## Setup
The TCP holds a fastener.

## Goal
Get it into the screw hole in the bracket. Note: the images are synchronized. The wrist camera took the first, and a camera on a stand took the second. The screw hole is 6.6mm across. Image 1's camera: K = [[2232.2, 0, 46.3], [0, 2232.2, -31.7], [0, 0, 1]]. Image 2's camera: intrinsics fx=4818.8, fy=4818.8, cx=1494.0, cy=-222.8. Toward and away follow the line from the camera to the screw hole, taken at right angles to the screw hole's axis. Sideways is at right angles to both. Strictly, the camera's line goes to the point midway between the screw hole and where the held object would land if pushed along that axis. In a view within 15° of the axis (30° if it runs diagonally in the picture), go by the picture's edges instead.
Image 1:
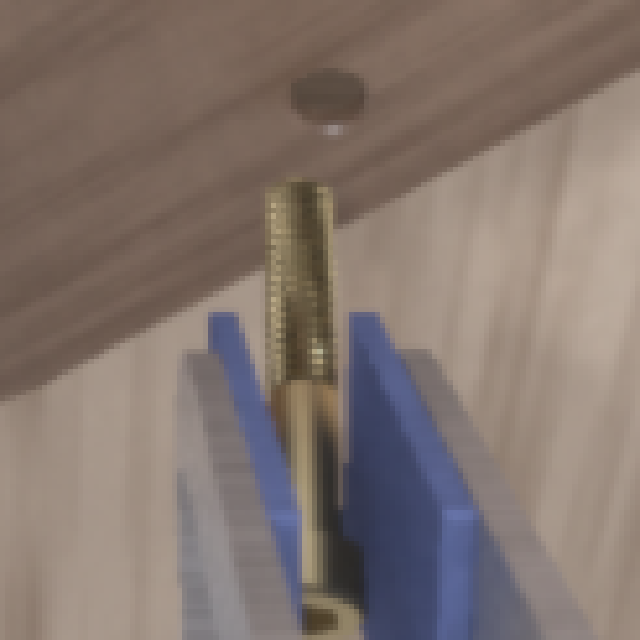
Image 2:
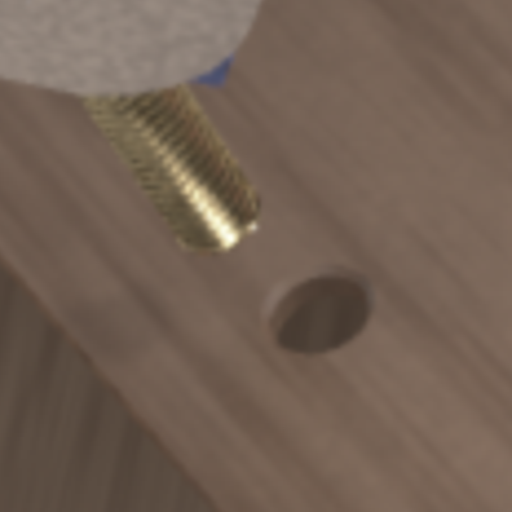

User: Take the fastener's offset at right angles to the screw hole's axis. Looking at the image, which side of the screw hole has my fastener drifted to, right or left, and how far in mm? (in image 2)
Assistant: Left, 3.7 mm
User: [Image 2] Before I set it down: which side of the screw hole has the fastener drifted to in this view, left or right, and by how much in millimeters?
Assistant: Left, 3.7 millimeters
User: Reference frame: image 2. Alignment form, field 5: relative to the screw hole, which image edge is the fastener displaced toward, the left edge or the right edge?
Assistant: Left edge
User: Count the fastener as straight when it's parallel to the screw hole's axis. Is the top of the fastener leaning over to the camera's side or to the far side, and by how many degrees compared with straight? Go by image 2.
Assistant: To the far side, 5 degrees.
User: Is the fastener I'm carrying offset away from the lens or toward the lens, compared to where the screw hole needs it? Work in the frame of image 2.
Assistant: It's offset away from the lens.
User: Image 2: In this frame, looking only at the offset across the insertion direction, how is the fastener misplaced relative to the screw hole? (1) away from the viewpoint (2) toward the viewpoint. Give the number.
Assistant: 1
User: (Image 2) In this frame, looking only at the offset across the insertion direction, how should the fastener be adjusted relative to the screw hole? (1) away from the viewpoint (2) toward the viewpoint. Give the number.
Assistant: 2
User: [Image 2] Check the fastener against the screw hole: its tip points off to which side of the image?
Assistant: Right
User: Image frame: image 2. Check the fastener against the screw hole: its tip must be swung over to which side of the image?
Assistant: Left
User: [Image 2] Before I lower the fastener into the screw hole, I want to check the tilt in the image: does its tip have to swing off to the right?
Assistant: No
